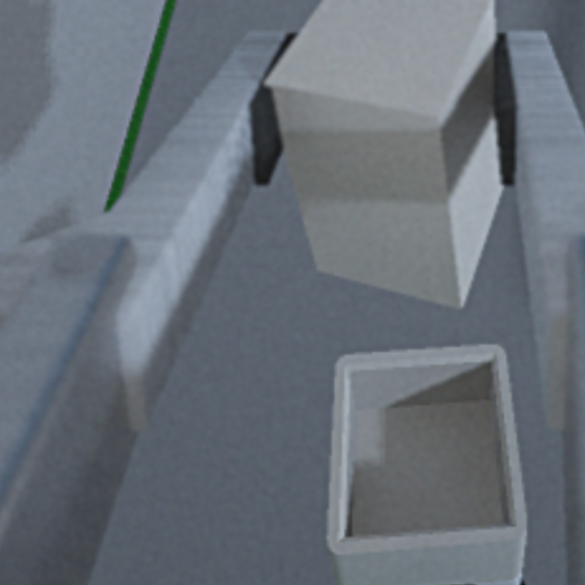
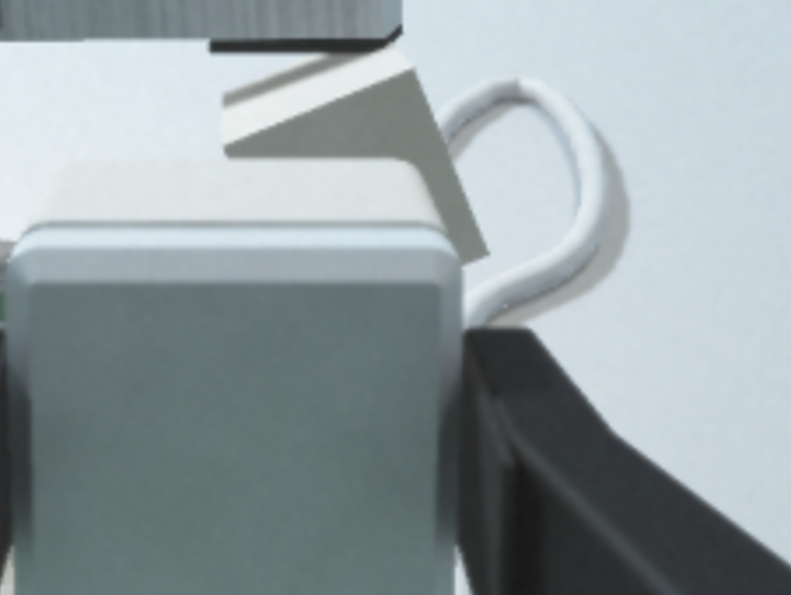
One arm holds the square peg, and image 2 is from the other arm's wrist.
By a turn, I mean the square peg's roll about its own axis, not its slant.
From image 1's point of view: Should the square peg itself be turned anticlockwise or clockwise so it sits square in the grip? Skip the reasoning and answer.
Anticlockwise
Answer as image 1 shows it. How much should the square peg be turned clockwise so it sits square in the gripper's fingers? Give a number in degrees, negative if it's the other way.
-18
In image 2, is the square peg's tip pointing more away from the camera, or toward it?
Toward
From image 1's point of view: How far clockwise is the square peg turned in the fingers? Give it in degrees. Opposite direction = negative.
18
